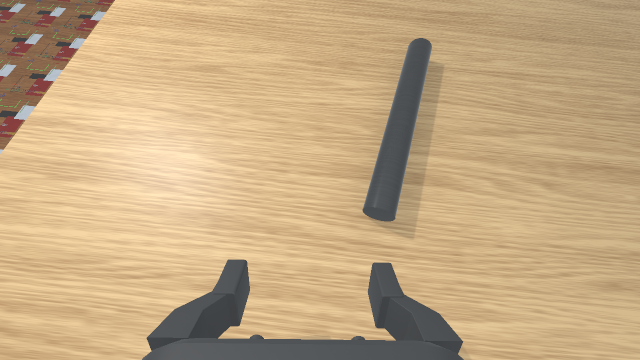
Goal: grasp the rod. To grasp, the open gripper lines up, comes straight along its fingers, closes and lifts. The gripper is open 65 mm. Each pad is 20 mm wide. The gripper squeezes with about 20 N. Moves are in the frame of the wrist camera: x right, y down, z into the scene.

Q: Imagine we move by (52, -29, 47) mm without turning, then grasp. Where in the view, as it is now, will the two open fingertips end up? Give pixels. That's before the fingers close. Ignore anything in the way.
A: (340, 210) and (428, 212)

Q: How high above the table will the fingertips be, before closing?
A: 18 mm

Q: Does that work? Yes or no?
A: No

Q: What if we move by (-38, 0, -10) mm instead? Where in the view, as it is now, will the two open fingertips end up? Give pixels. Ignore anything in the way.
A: (167, 283) and (298, 285)

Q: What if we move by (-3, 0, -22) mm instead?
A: (229, 294) and (373, 296)
